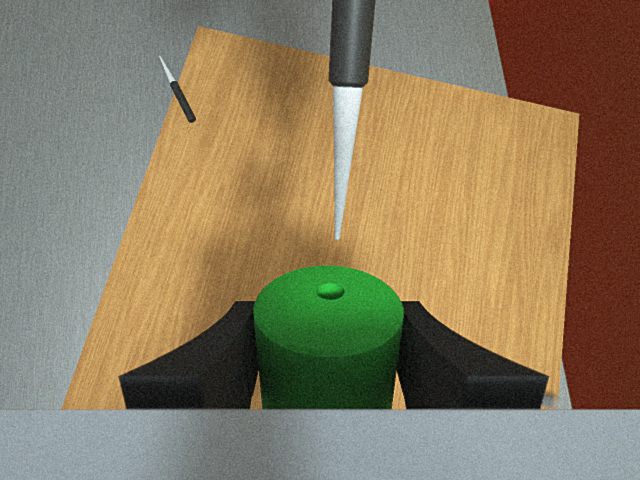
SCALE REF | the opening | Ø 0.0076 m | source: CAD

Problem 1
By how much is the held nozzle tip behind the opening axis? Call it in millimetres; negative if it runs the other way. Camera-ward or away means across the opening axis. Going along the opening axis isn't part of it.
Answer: 3
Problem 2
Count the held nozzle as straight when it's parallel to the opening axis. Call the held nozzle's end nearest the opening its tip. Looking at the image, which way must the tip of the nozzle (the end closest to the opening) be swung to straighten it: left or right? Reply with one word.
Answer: right
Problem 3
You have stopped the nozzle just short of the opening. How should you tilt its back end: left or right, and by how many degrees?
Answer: Left, 2°
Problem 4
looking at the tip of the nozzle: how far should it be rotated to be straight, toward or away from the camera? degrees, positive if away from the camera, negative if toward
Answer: +2°
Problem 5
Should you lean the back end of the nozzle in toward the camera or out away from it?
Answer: toward
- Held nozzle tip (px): (337, 238)
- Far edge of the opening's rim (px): (330, 283)
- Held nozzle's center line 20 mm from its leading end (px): (342, 160)
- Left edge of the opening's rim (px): (315, 290)
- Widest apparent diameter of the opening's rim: 29 px
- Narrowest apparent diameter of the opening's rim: 16 px
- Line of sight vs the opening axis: 56°
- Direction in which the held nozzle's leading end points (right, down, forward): [-0.04, 0.91, 0.42]
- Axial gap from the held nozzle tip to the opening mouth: 14 mm
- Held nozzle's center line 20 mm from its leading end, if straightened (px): (339, 160)
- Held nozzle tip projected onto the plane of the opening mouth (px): (336, 284)
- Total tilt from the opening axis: 3°
